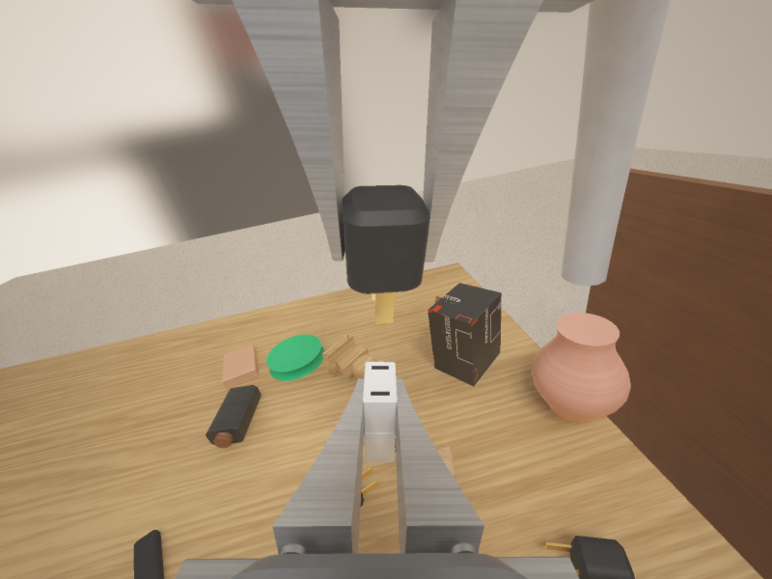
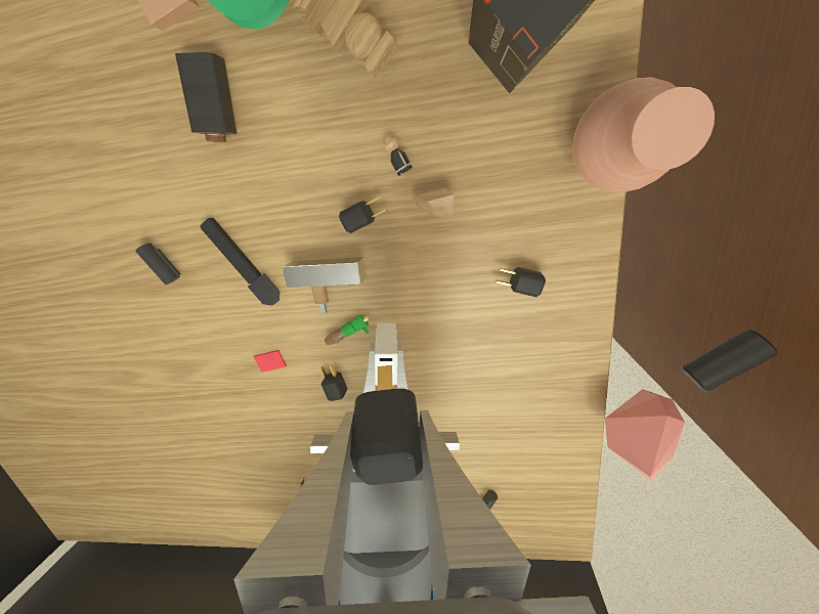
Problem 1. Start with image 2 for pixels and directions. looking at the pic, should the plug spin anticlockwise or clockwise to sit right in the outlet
clockwise

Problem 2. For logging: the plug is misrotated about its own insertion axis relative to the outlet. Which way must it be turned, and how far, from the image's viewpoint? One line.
clockwise 7 degrees

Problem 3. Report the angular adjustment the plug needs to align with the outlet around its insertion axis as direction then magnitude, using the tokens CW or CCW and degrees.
CW 7

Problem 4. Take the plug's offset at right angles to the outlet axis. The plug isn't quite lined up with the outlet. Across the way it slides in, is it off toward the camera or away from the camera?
toward

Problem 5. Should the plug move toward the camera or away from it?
away

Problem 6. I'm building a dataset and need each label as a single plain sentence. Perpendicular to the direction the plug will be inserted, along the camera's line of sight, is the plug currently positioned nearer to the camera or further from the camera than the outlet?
It is positioned nearer to the camera.

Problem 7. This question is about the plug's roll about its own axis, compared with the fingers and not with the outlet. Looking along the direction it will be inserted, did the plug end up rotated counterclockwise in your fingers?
Yes

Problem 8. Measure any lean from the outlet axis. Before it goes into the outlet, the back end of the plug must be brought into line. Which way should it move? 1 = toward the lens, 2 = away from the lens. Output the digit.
1
